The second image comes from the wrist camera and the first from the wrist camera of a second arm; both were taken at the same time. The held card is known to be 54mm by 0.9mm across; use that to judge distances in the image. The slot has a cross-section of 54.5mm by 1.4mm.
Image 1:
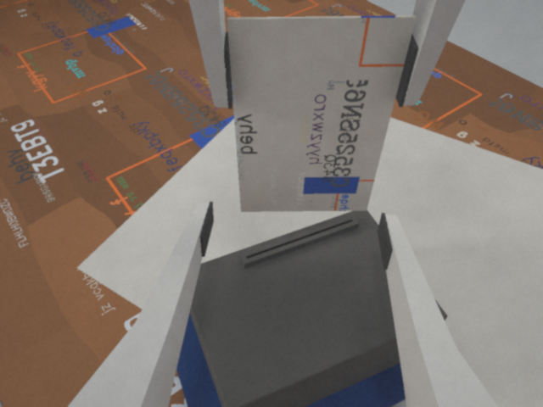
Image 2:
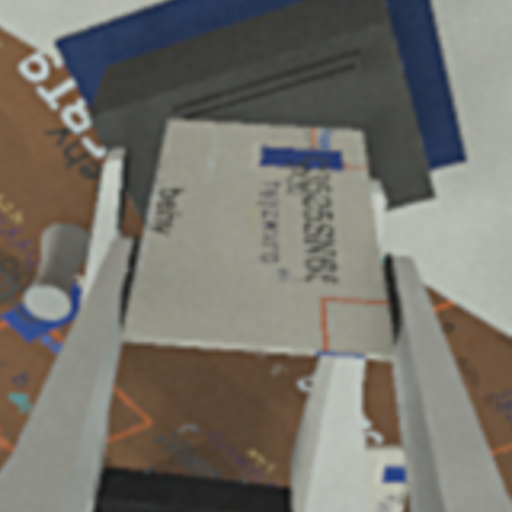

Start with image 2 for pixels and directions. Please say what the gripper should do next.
Twist the held card 23 degrees counterclockwise, as seen from its tail end. Then push it straight in.
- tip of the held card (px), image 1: (303,210)
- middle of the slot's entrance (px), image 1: (301,238)
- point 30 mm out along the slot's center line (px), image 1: (305,194)
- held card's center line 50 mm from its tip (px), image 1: (312,117)
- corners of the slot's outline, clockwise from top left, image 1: (247,255), (349,219), (351,221), (249,258)
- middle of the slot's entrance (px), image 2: (265,92)
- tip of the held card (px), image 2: (264,126)
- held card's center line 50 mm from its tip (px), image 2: (261,236)
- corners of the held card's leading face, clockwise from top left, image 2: (173,119), (356,130), (356,133), (173,122)
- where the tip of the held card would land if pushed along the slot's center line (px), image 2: (265,92)
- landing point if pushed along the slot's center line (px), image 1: (301,238)
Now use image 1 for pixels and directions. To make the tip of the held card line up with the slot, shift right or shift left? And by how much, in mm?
0.0 mm
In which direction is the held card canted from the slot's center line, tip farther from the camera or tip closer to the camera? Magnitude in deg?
0 degrees
